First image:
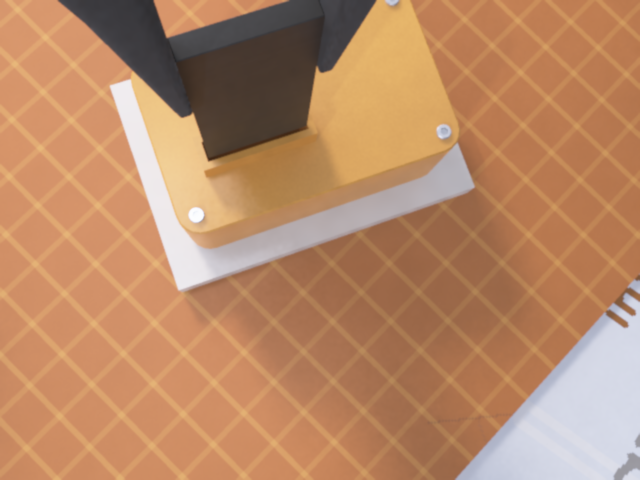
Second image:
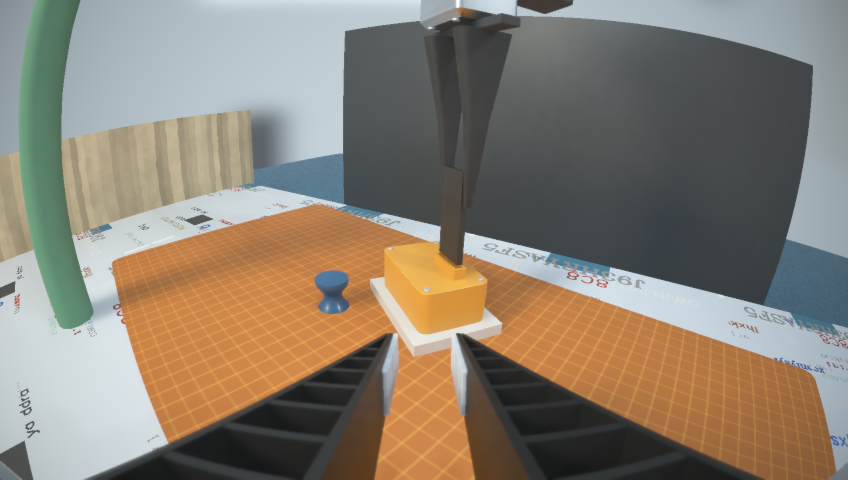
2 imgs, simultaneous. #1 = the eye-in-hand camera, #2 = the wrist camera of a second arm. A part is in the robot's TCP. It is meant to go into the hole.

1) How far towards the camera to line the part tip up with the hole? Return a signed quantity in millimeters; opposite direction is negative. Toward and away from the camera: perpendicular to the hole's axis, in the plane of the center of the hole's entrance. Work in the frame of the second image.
0.0
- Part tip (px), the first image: [255, 133]
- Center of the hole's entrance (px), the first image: [255, 135]
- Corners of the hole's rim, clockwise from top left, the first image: [201, 141], [301, 109], [308, 128], [208, 162]
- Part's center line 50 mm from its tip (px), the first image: [249, 60]
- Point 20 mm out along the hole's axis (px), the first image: [253, 111]
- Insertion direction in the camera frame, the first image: [-0.07, 0.14, 0.99]
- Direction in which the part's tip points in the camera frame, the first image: [-0.07, 0.14, 0.99]
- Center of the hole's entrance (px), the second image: [449, 260]
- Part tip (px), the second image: [450, 257]
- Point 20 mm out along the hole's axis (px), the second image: [451, 234]
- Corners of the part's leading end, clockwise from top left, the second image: [439, 251], [444, 250], [462, 264], [456, 266]
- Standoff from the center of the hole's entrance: 1.9 mm
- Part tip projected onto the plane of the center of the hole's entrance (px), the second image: [450, 260]
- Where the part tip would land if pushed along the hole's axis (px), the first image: [255, 135]
